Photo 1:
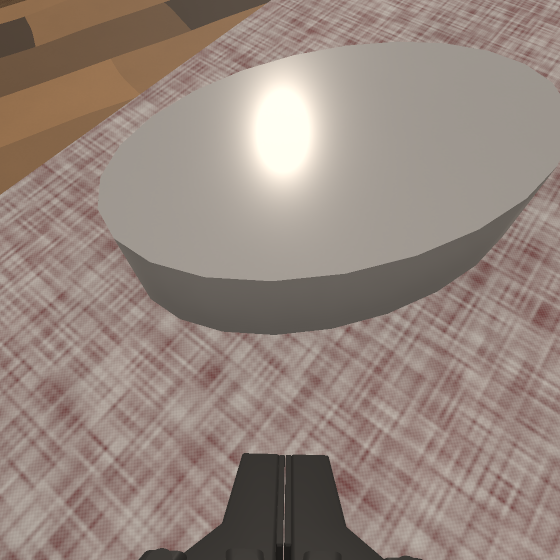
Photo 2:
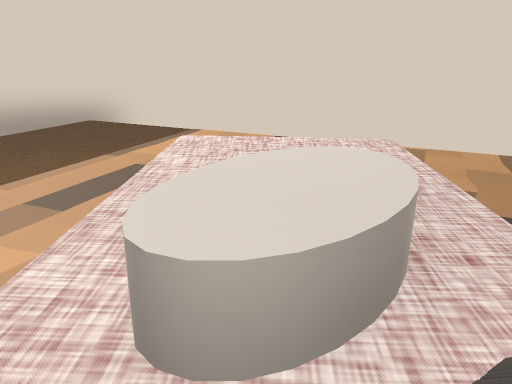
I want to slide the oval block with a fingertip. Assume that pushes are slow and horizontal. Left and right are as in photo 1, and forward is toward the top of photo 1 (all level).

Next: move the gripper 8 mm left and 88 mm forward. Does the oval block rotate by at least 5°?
Yes.
